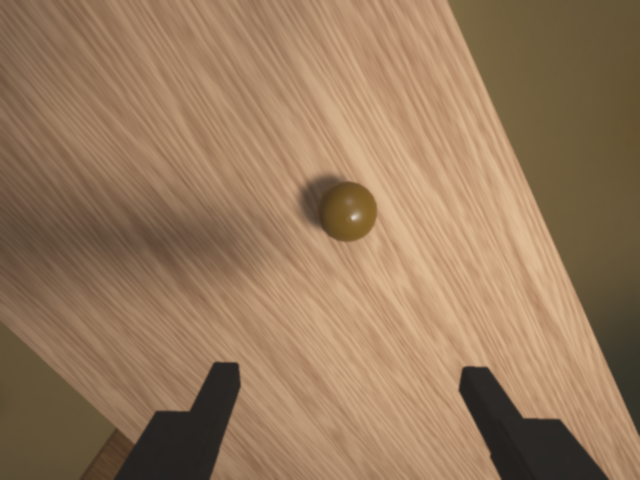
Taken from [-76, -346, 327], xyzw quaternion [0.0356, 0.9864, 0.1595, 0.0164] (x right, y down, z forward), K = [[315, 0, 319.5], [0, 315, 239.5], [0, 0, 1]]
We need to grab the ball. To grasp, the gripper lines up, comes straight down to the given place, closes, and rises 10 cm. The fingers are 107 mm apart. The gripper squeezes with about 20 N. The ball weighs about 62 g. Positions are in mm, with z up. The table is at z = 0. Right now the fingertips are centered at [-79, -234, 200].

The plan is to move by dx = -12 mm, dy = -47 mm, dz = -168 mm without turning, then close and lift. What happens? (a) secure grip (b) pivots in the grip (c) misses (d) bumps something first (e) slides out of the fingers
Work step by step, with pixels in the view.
Open fingertips: [291, 205] and [404, 206]
Their height above the table: 32 mm
Way in: clear.
The fingers overlap it by 26 mm from their tips.
Width at the pads: 56 mm
Once gripped, the pads press on it about 10° from head-on.
Weight: about 62 g
Center of mass: [346, 211], 6 mm horizontally from the middle of where it's gripped
The pads can hold that.
Answer: a

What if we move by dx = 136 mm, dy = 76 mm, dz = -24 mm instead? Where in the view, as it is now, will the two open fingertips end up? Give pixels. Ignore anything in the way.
[65, 450] and [226, 453]

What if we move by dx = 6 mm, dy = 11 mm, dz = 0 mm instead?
[233, 390] and [445, 394]
